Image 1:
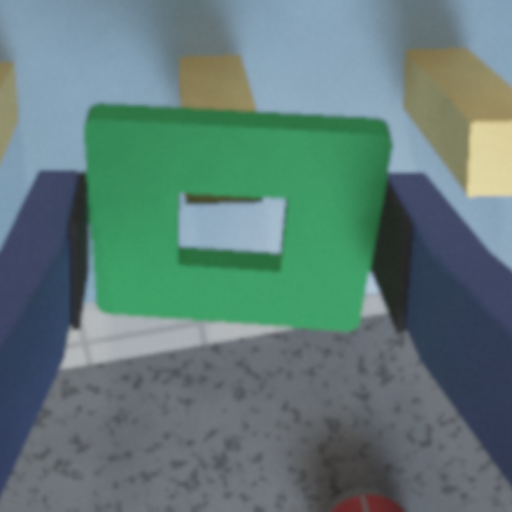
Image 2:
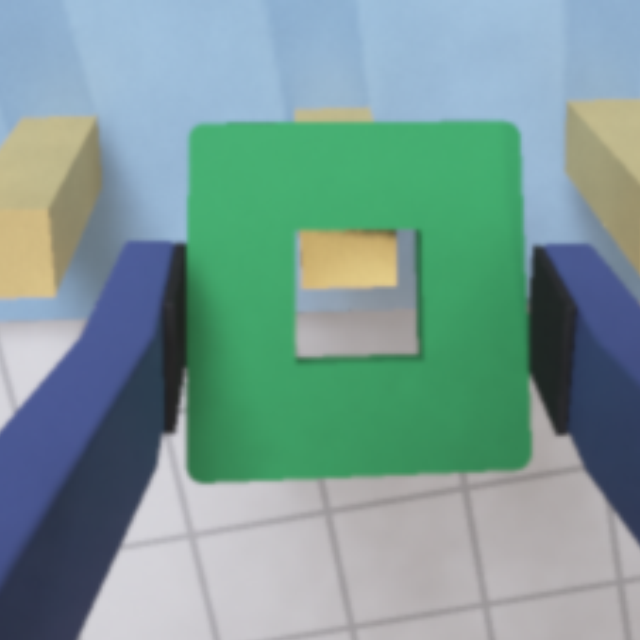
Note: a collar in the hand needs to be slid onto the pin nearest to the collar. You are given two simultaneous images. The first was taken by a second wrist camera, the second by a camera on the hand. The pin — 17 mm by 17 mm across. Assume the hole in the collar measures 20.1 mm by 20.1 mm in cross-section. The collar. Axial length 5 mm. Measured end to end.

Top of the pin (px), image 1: (223, 167)
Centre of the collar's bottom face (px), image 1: (231, 214)
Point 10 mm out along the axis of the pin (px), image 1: (226, 190)
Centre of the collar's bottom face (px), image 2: (354, 290)
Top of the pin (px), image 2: (348, 243)
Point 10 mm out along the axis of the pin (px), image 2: (352, 271)
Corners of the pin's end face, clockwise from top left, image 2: (299, 200), (395, 197), (396, 285), (301, 288)
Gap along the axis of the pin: 18 mm
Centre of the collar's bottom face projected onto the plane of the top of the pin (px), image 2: (346, 239)
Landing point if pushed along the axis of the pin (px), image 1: (224, 171)
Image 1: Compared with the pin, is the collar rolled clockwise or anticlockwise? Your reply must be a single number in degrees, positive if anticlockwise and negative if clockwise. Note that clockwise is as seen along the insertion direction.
-2.4
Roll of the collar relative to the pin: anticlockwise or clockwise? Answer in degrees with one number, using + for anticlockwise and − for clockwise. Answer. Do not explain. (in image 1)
-2.4
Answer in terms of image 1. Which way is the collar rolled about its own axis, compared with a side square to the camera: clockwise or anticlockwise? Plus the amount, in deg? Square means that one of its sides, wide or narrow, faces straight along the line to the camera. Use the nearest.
Clockwise, 1.4 degrees
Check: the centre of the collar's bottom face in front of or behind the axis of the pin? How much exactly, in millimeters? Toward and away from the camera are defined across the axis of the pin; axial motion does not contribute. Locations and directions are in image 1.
Behind, 1 mm
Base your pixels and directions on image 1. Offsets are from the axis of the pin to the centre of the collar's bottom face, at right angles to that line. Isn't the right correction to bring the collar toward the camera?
Yes
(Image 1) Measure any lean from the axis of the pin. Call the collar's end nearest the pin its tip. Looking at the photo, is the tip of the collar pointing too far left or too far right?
It's pointing too far right.
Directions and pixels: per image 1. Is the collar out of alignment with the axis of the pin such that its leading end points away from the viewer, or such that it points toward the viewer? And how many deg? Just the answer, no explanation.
Toward, 18.2 degrees
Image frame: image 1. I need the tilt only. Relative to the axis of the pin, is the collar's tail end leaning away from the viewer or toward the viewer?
Away
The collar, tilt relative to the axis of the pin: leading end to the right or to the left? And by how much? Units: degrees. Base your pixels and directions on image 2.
Left, 7.8 degrees
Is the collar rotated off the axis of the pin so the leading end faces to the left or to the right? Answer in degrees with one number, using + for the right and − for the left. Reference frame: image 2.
-7.8
